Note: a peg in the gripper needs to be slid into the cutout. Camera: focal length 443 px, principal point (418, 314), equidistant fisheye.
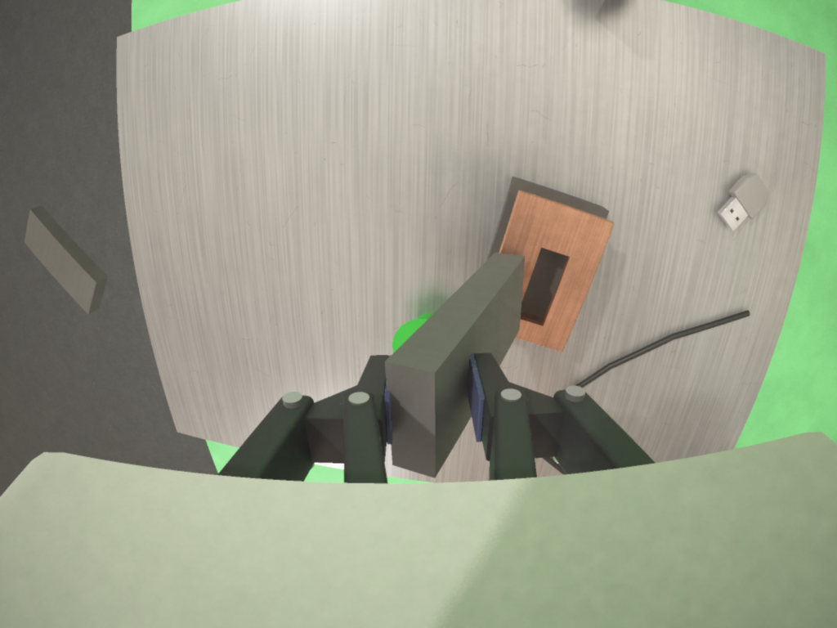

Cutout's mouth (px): (542, 288)
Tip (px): (507, 292)
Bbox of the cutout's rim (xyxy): [515, 247, 569, 326]
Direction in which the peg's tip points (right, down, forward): [0.42, -0.39, 0.82]
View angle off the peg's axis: 25°
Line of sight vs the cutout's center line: 21°
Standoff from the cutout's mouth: 3.7 mm
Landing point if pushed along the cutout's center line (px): (507, 288)
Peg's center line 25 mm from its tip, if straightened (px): (509, 316)

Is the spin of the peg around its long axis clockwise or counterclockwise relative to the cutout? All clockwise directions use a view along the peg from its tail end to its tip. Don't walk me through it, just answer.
Counterclockwise

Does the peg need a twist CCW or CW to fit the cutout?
It needs a 15° twist CW.

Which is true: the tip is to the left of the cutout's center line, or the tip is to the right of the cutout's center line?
Left

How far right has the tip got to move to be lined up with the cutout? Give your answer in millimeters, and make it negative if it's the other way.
14.6

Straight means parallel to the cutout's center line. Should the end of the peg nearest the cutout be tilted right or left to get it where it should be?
left
